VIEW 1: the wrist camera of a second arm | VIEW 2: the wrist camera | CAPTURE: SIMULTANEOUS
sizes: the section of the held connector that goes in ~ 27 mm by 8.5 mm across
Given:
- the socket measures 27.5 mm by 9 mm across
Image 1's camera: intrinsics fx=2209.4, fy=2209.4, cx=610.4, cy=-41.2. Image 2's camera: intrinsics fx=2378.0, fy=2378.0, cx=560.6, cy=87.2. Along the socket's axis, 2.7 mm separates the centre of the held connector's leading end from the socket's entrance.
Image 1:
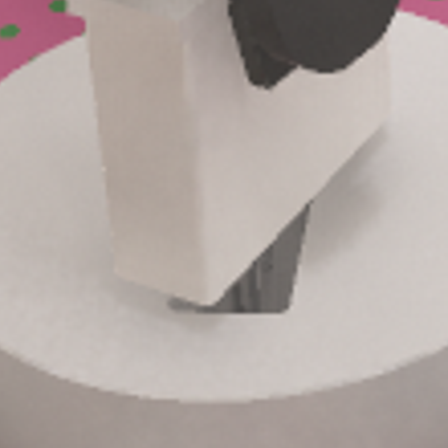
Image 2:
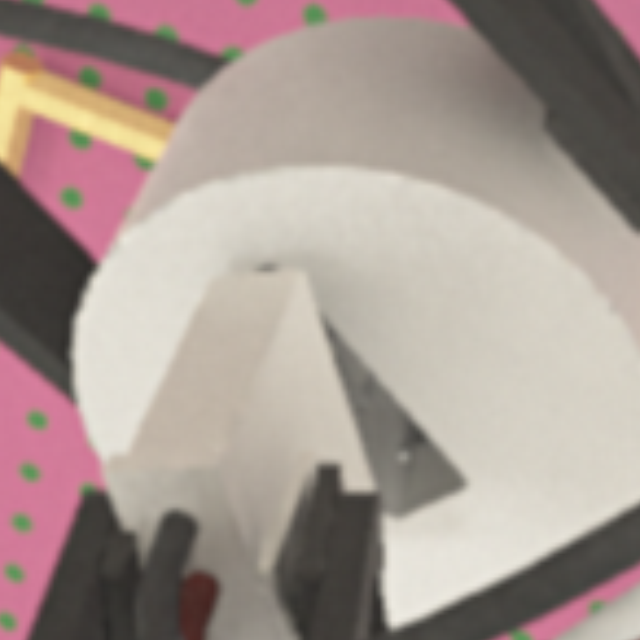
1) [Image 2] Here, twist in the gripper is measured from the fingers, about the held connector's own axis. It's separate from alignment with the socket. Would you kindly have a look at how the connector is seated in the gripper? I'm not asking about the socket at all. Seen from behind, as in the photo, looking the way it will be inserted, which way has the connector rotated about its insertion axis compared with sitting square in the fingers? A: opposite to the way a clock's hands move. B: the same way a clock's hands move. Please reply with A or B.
A

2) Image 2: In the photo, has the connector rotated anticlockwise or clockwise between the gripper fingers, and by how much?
It has rotated 12° anticlockwise between the fingers.

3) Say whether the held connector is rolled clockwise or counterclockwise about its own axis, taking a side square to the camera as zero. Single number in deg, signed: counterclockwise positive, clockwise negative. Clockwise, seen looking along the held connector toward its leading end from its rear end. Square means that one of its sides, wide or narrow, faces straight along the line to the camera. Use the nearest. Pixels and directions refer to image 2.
+32

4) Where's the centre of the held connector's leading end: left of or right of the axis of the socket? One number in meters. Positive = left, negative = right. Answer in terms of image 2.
+0.0028

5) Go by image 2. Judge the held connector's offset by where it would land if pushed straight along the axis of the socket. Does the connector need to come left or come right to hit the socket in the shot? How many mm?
Right, 2.8 mm

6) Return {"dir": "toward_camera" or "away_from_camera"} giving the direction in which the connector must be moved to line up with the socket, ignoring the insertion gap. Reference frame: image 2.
{"dir": "away_from_camera"}

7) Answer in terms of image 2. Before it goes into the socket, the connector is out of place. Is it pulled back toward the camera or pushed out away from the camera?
Pulled back

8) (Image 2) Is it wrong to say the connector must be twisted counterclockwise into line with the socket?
No
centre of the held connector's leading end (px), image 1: [261, 189]
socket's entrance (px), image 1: [254, 196]
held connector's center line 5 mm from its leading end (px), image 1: [257, 137]
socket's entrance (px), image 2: [335, 395]
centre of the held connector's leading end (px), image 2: [299, 399]
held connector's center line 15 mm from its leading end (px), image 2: [251, 521]
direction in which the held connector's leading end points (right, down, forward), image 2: [0.16, -0.53, 0.83]
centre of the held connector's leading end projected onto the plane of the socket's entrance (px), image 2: [307, 379]
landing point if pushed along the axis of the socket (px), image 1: [263, 217]
